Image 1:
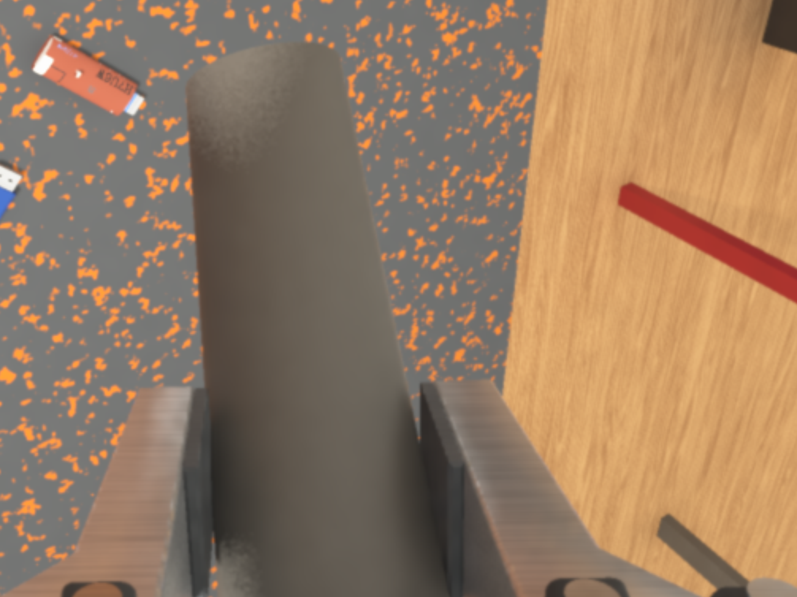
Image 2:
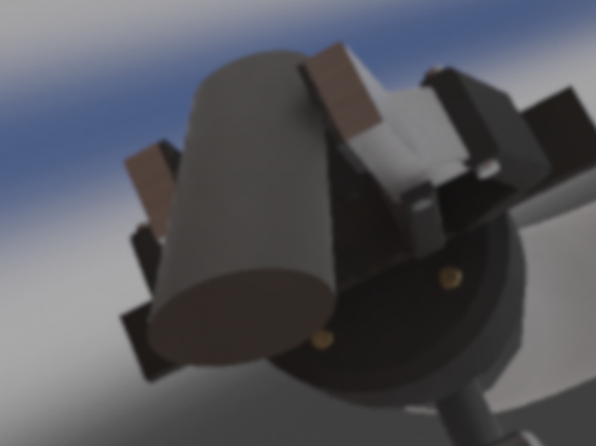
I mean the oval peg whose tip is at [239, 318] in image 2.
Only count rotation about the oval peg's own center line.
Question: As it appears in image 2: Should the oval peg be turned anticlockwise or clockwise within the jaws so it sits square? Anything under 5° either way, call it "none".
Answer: anticlockwise

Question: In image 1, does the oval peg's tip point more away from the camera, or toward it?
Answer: away

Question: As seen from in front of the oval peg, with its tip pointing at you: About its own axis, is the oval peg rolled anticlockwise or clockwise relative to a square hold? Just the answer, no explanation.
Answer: clockwise
